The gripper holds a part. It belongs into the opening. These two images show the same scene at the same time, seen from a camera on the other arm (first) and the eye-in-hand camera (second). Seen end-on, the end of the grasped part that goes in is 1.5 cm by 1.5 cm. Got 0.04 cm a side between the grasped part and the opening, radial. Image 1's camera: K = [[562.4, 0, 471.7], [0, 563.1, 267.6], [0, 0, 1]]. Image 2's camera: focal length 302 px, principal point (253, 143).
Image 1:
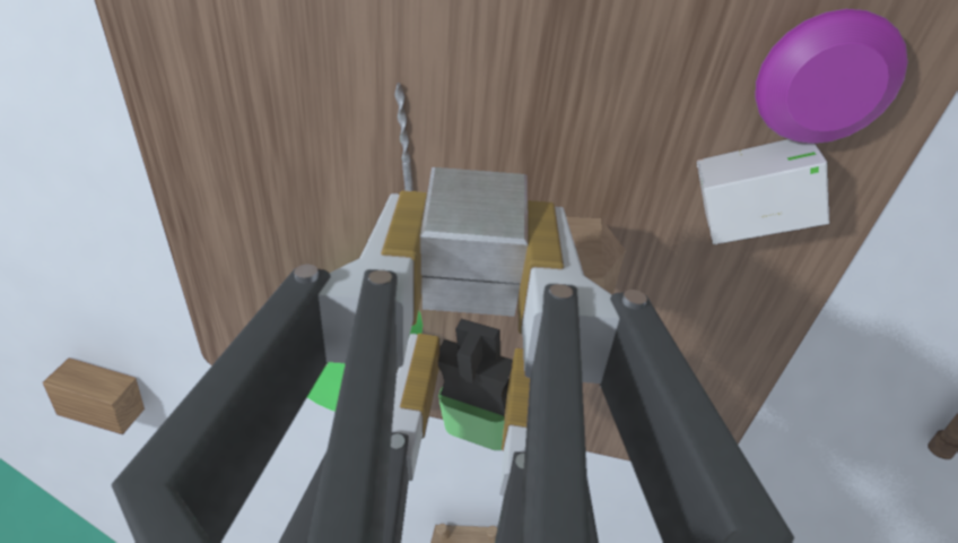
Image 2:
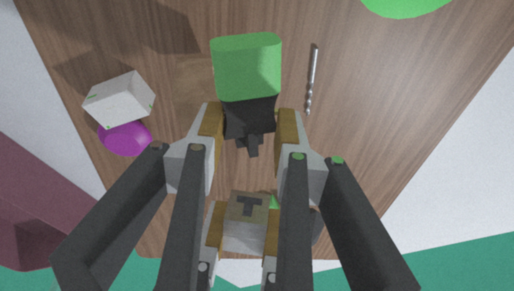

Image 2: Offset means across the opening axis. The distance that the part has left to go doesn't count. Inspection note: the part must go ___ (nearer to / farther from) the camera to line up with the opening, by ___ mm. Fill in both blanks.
Nearer to, 4.8 mm
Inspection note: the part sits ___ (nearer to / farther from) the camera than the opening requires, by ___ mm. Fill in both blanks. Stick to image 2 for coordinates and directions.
Farther from, 4.8 mm
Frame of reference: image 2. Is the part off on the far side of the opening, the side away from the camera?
Yes
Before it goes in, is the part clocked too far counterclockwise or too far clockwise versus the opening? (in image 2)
counterclockwise
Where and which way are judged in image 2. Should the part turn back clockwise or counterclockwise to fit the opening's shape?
clockwise
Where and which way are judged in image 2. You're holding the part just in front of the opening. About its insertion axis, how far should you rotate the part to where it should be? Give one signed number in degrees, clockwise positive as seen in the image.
+19°
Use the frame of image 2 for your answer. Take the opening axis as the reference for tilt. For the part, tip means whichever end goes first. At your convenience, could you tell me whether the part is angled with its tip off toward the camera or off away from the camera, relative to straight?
Away
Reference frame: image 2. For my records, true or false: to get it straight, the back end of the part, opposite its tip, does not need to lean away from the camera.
False
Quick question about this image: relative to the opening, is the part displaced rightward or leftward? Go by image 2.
It's displaced leftward.
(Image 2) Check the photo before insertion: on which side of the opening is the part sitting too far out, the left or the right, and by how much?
The left, 1.6 mm
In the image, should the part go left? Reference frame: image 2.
No
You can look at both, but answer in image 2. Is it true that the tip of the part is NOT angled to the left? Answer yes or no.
yes
